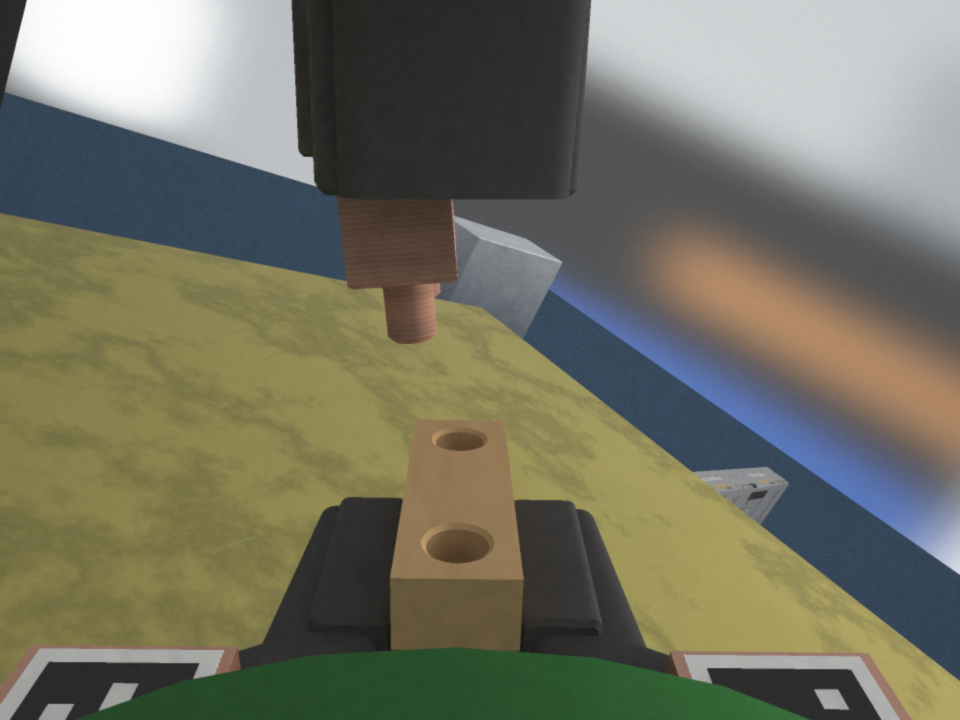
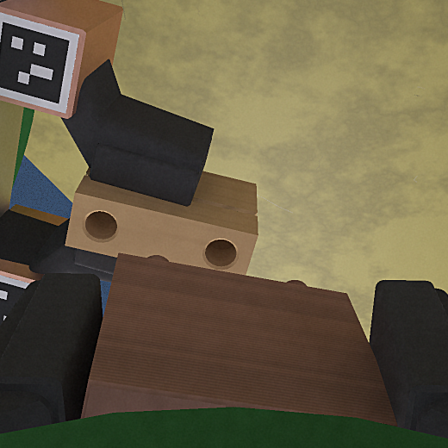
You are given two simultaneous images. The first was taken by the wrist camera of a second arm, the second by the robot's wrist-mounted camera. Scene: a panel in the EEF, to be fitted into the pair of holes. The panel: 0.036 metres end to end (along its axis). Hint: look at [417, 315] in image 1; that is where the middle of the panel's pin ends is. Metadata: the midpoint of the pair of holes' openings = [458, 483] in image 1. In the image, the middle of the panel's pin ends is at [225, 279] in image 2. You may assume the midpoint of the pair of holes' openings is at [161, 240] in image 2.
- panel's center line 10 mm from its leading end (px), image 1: [409, 230]
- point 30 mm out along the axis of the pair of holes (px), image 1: [464, 208]
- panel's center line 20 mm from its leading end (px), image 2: [233, 353]
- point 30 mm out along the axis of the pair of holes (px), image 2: [136, 346]
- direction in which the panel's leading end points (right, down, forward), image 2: [-0.07, -0.29, 0.95]
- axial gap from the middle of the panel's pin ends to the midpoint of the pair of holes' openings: 16 mm
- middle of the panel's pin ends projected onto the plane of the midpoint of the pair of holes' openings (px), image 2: [228, 231]
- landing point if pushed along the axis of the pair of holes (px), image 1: [417, 437]
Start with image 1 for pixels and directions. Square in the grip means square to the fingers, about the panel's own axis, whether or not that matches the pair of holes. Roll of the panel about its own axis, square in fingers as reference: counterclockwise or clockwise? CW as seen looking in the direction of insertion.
clockwise
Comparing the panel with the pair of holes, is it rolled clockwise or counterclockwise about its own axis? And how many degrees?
1.2° counterclockwise
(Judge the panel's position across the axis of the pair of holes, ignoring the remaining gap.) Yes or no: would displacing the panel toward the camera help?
Yes
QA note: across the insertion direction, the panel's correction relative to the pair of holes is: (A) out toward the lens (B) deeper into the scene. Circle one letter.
A
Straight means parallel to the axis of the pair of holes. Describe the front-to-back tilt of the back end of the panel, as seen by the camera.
Leaning away from the camera
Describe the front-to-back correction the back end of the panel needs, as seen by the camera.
Leaning toward the camera
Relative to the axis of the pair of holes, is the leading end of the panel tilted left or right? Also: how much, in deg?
5.4° right
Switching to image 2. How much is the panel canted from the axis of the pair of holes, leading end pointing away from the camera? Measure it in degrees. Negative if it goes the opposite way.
5.1
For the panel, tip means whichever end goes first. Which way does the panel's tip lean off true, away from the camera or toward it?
Away
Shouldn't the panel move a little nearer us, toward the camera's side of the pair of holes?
No
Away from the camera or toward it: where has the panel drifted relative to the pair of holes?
Toward it
